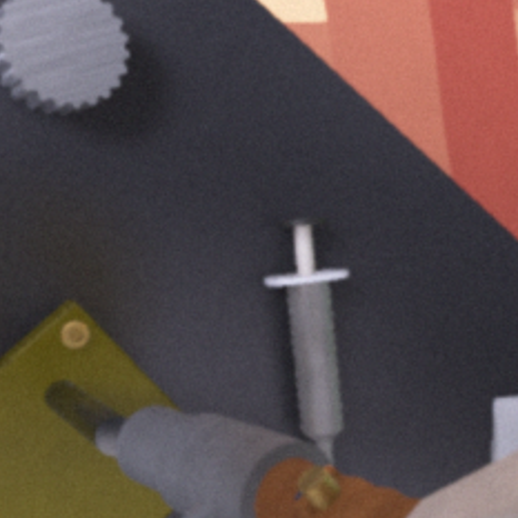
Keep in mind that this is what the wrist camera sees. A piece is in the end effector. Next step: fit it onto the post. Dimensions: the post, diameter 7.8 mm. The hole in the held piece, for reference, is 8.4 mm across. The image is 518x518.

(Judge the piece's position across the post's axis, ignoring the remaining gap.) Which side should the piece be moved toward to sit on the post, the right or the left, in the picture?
left
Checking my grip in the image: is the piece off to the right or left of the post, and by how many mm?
Right, 2.2 mm
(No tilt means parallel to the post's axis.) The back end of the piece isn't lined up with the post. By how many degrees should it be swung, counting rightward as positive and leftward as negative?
-12°
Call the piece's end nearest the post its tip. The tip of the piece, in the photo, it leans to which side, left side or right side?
left
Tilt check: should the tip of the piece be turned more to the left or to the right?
right
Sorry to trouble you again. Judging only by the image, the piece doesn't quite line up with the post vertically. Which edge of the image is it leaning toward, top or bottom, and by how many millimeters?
Top, 1.5 mm
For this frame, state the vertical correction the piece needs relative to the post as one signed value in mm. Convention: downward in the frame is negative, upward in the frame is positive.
-1.5 mm
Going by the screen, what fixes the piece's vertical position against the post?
Bring it lower
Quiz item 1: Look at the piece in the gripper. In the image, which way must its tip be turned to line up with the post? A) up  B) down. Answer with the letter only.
B
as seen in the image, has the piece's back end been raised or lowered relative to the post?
it's been lowered.
